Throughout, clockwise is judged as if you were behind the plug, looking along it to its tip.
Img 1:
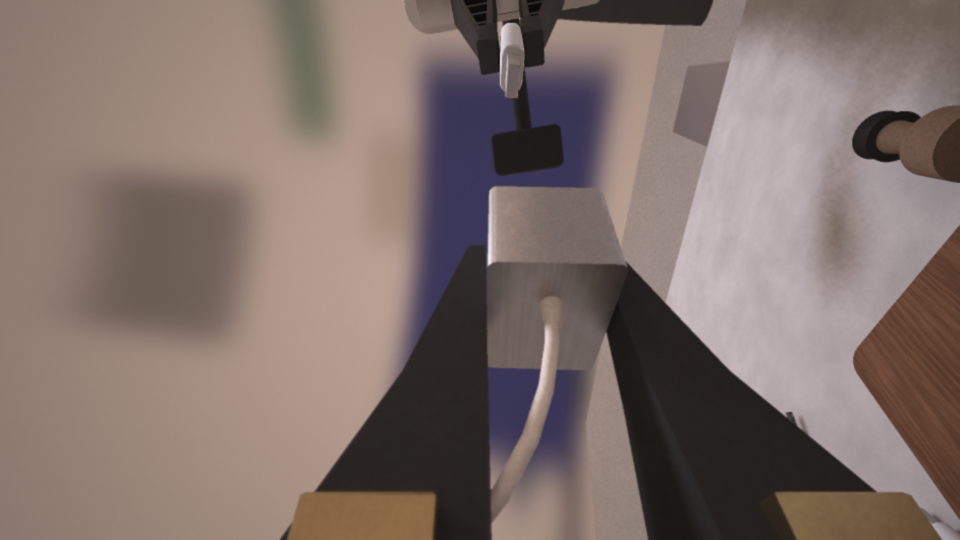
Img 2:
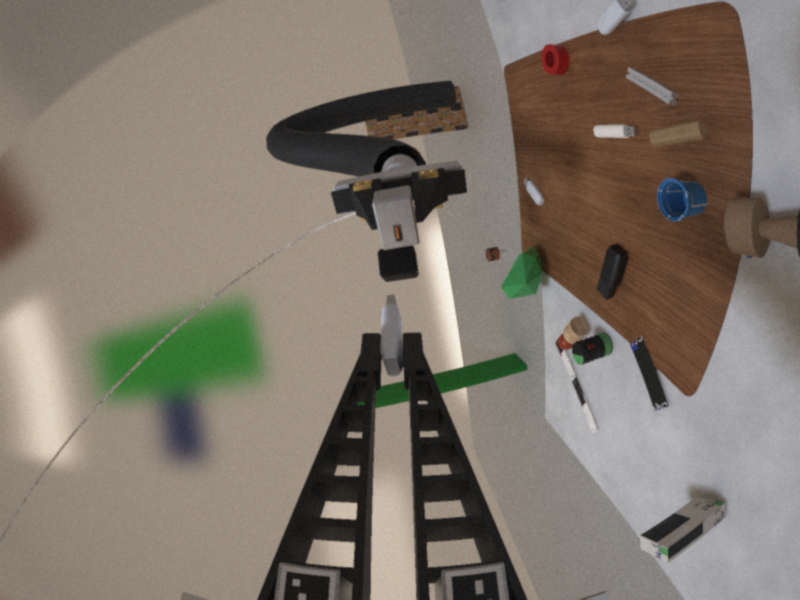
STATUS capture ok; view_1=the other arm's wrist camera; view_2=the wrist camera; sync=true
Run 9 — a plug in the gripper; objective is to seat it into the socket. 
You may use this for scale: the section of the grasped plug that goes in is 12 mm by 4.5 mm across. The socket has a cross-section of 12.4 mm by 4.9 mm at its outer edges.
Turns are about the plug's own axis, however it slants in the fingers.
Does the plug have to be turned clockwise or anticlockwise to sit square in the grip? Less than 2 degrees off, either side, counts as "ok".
Clockwise
